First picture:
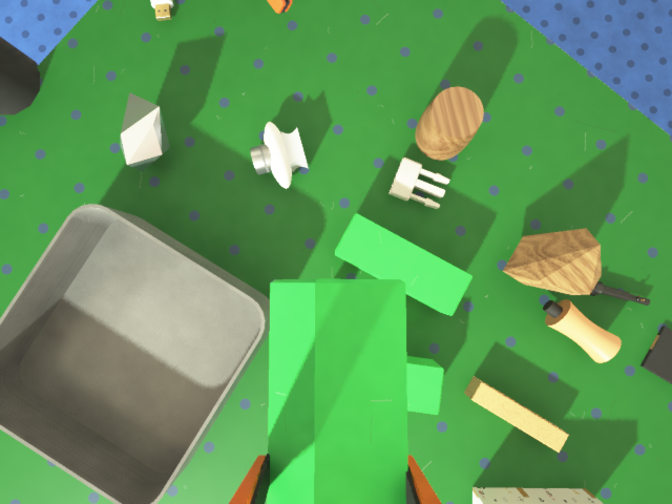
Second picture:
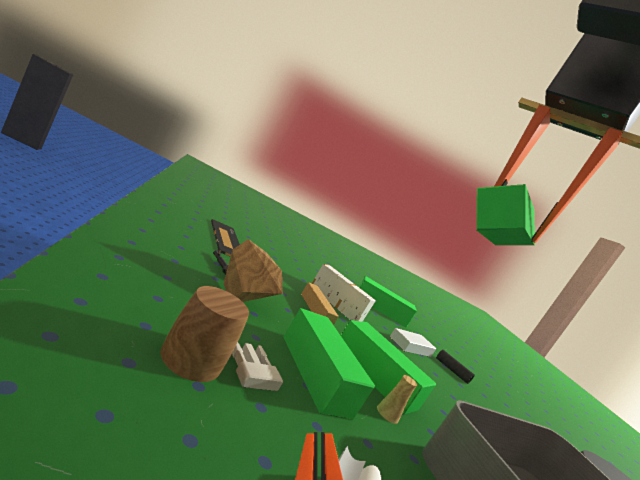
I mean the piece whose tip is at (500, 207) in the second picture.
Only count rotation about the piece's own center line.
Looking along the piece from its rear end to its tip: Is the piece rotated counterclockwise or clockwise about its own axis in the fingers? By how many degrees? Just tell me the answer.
Clockwise, 31 deg
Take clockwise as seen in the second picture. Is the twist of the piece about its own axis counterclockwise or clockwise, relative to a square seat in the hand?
Counterclockwise
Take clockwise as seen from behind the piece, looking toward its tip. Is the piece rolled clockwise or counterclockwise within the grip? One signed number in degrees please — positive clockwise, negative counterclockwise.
31
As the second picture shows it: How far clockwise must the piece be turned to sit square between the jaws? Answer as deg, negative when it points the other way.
31
